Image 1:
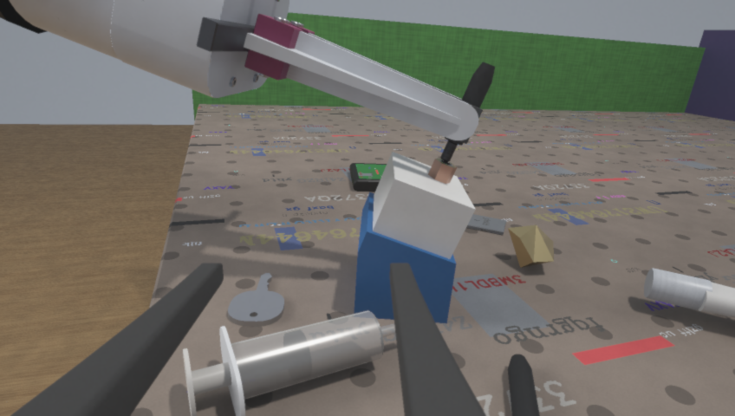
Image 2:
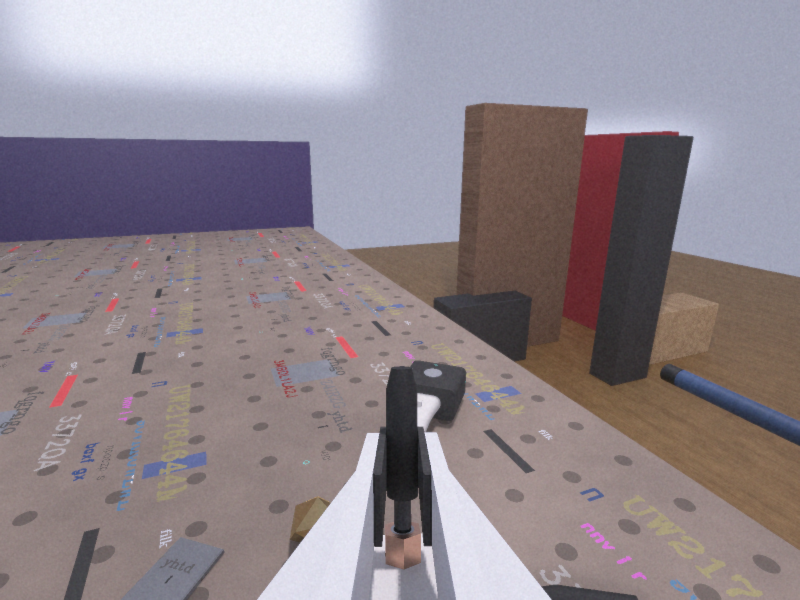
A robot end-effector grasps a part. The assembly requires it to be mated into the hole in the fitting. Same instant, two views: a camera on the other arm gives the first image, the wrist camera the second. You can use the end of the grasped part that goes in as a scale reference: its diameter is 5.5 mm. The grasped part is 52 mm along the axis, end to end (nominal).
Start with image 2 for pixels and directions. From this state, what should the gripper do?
Move the part 1.4 mm away from the viewer. Then slide it straight in.
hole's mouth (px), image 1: (446, 162)
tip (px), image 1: (444, 160)
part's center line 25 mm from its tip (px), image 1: (465, 115)
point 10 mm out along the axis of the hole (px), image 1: (454, 145)
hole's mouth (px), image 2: (402, 528)
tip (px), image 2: (402, 528)
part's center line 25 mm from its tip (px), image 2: (402, 451)
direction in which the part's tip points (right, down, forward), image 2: [0.01, 1.00, 0.02]
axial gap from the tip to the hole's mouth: 0.9 mm
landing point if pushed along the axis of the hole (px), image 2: (402, 531)
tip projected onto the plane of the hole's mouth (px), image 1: (443, 161)
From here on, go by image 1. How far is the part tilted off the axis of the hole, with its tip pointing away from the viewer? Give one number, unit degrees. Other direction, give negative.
0
